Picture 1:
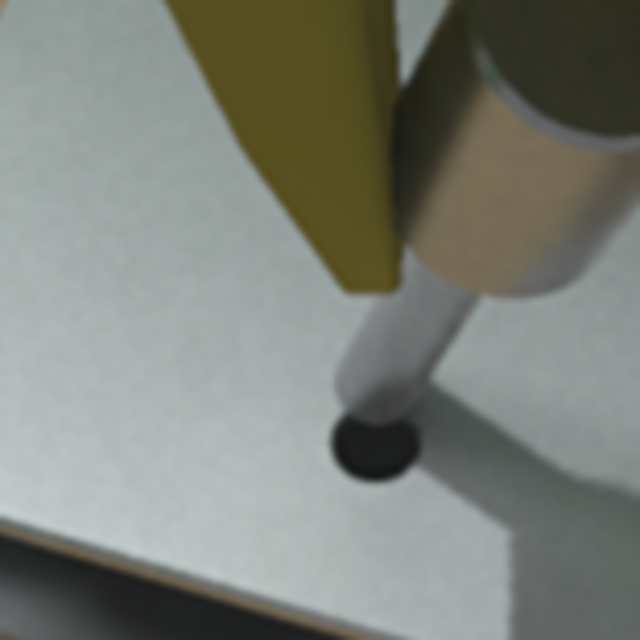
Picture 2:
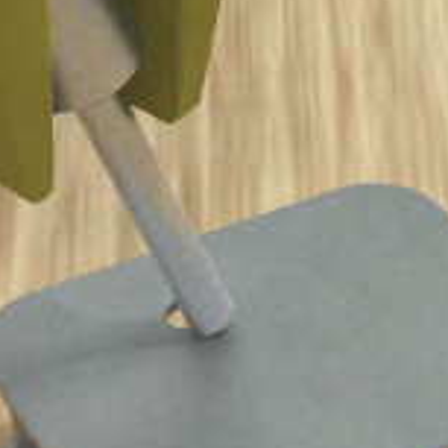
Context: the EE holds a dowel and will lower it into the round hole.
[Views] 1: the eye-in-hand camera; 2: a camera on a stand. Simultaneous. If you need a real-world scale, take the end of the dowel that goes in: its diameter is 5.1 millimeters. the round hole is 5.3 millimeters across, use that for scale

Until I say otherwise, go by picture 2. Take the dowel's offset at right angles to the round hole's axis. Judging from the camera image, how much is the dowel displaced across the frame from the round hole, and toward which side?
2 mm toward the right
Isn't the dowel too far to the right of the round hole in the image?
Yes
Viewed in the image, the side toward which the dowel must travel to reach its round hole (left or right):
Left
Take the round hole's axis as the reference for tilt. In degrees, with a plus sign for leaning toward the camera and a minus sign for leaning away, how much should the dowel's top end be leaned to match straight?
-2°
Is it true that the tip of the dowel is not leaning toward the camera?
Yes
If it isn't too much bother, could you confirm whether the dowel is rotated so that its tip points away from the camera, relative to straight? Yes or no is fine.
Yes
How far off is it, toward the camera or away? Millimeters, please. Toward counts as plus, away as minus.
+3 mm
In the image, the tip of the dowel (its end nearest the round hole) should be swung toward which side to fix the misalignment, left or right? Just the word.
left
